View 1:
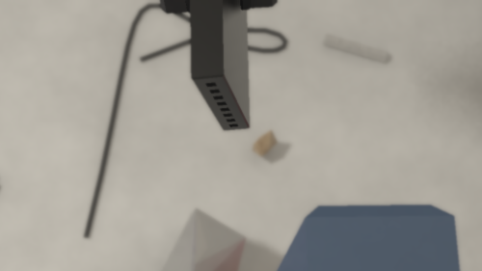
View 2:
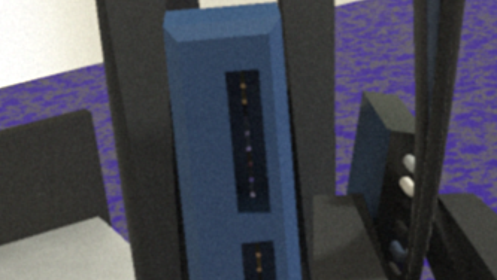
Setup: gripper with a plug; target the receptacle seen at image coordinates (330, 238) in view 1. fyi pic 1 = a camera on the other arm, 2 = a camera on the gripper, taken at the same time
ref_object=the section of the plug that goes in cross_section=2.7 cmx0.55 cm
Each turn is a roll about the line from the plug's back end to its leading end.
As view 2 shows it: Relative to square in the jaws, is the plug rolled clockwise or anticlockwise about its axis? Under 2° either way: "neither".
clockwise
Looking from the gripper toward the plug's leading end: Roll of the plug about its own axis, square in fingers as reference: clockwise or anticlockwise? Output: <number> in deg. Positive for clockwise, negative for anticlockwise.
8
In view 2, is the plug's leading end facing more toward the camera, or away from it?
away
